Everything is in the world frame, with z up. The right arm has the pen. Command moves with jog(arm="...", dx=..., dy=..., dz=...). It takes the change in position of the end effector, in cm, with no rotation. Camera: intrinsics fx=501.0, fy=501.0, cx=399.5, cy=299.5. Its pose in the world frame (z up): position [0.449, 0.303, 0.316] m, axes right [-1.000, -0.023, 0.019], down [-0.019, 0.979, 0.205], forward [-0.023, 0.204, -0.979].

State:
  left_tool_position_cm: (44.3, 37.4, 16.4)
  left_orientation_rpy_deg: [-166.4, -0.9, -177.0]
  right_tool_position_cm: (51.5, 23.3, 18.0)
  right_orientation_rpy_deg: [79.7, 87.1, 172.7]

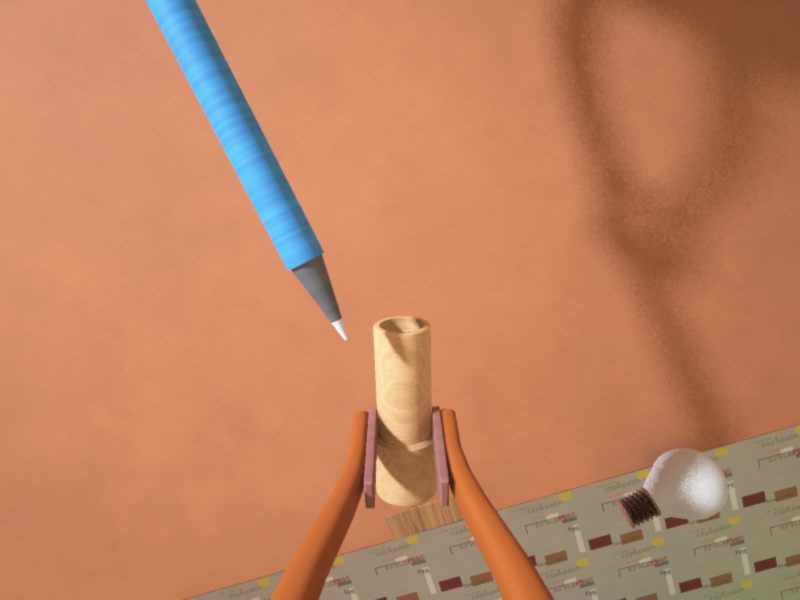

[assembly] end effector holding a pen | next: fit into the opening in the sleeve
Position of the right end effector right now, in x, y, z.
(51.5, 23.3, 18.0)
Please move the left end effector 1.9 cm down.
jog(arm="left", dx=0.0, dy=0.0, dz=-1.9)
